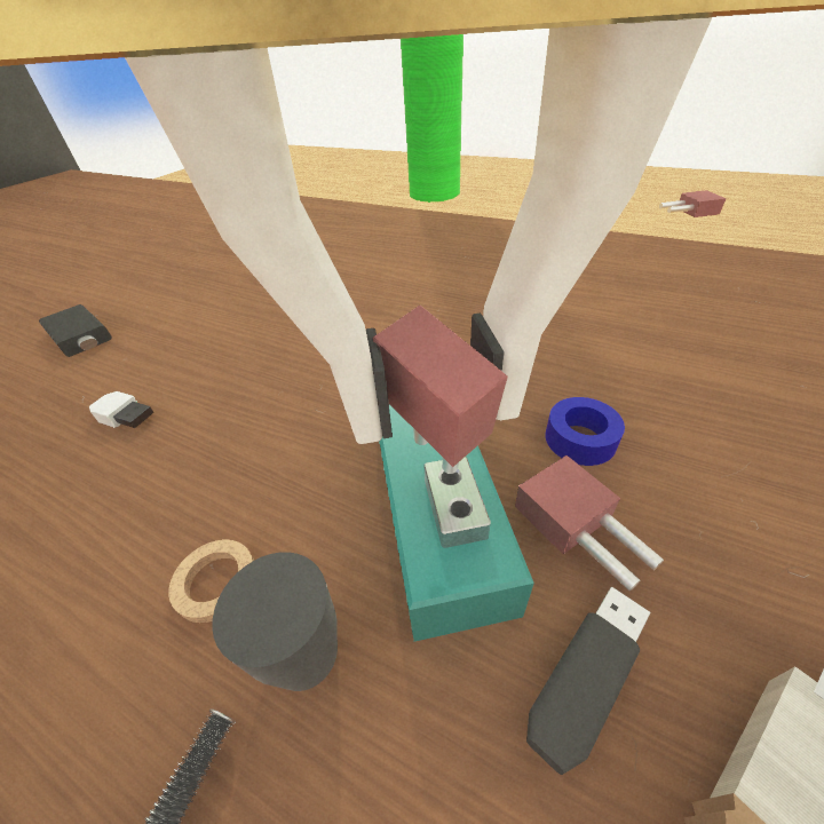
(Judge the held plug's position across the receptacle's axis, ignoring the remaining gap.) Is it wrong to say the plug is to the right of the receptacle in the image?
Yes
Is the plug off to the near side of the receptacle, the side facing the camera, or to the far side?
far
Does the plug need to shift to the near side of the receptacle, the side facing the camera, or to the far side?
near
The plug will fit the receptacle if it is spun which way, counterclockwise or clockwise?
clockwise
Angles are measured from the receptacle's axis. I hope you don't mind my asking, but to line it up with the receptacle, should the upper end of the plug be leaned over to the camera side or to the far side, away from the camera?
Far side
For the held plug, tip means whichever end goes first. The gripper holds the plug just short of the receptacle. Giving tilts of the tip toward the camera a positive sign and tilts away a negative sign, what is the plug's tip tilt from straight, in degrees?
-17°
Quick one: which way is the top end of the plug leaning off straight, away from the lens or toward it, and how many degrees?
Toward the lens, 17°
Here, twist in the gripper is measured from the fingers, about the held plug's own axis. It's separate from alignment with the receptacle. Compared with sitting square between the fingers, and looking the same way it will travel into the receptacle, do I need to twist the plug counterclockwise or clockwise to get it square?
clockwise
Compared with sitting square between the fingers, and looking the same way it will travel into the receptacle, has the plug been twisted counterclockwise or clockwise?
counterclockwise
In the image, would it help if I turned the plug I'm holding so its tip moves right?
Yes
